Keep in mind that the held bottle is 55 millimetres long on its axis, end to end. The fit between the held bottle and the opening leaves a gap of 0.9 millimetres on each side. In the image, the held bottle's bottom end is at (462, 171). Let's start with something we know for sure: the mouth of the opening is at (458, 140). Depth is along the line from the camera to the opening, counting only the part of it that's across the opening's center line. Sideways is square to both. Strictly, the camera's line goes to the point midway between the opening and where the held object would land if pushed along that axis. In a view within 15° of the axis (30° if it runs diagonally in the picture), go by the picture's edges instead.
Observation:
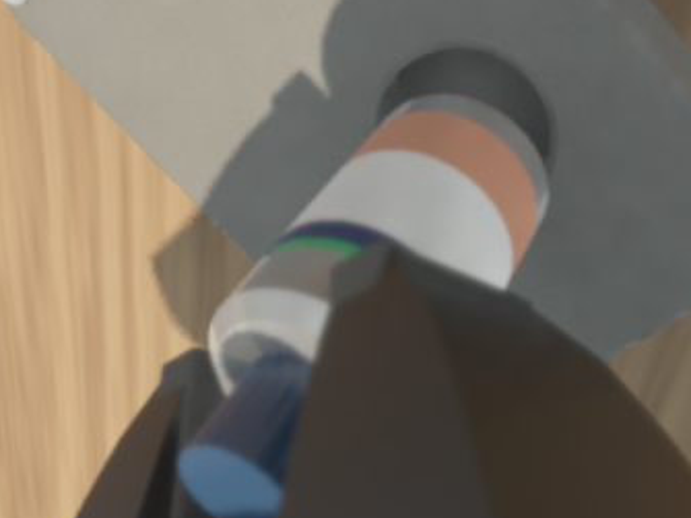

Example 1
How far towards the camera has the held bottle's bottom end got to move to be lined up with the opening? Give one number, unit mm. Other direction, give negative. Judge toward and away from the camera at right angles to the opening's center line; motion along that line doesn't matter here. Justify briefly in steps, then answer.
Leading end at (462, 171), opening at (458, 140)
Gap along the axis ≈ 12.5 mm
Pushed straight in, it lands at (479, 138)
Its miss has a component of 11.4 px closer to the camera
Scale that way ≈ 6.83 px/mm
Offset = 11.4 / 6.83 = 1.7 mm
So: -1.7
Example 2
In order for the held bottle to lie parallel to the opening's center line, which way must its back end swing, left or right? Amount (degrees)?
4° right
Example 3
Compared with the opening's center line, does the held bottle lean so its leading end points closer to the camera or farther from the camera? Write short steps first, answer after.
If it were straight, the held bottle would be seen about 24° from end-on
It's seen about 37° from end-on
Its back end leans 37 - 24 = 13° farther from the camera, so its leading end points closer to the camera
So: closer
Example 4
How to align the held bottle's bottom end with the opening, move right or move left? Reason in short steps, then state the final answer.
Leading end at (462, 171), opening at (458, 140)
Gap along the axis ≈ 12.5 mm
Pushed straight in, it lands at (479, 138)
Its miss has a component of 17.9 px right
Scale that way ≈ 7.19 px/mm
Offset = 17.9 / 7.19 = 2.5 mm
So: left
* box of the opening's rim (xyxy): [373, 50, 549, 221]
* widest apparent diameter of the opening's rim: 179 px
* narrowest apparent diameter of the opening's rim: 169 px
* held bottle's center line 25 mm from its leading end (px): (379, 288)
